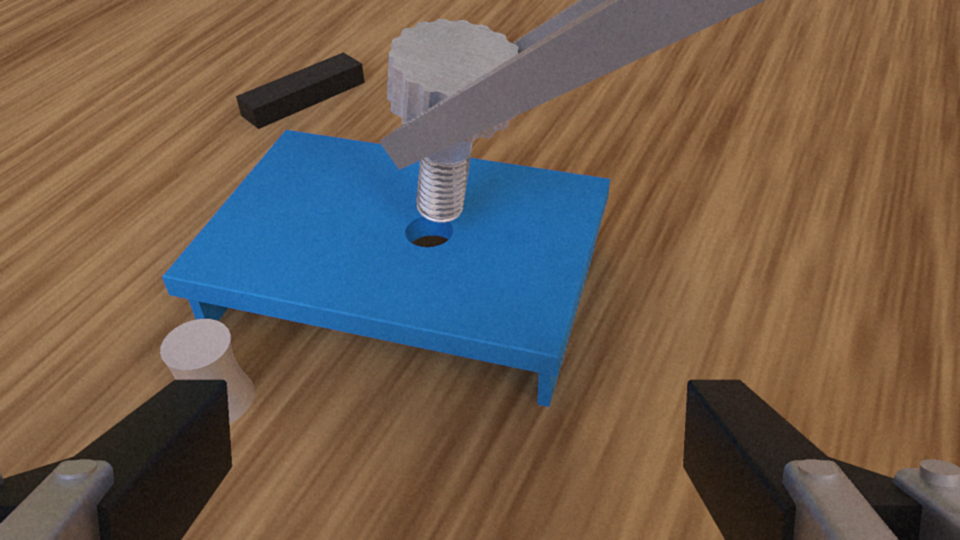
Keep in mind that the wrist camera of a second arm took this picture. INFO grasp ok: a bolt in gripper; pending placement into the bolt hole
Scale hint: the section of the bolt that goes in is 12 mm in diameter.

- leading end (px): (439, 207)
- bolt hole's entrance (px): (429, 231)
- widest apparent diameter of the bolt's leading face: 46 px
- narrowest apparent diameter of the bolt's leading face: 32 px
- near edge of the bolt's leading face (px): (440, 223)
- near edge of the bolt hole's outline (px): (430, 247)
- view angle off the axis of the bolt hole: 50°
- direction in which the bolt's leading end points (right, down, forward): [-0.12, 0.66, 0.74]
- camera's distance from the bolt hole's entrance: 21.0 cm
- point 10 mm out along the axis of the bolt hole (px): (426, 201)
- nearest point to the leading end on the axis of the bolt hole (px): (426, 203)
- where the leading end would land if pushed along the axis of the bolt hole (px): (441, 234)
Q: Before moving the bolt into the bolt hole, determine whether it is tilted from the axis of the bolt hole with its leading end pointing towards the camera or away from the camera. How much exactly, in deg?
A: away, 6°
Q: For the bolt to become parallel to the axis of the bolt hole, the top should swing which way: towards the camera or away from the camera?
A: away
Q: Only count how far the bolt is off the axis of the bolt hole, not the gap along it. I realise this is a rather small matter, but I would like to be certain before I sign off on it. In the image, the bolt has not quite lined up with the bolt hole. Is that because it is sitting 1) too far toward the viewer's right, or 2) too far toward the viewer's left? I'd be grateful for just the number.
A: 1
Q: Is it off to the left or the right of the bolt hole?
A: right
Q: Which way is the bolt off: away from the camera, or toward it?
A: toward
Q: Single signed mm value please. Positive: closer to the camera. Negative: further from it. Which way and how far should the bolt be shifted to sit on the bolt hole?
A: -2
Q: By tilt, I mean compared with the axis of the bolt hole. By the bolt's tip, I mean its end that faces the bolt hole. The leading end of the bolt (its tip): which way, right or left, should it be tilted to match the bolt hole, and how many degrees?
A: Right, 8°
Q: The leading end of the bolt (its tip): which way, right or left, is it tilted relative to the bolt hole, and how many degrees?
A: Left, 8°
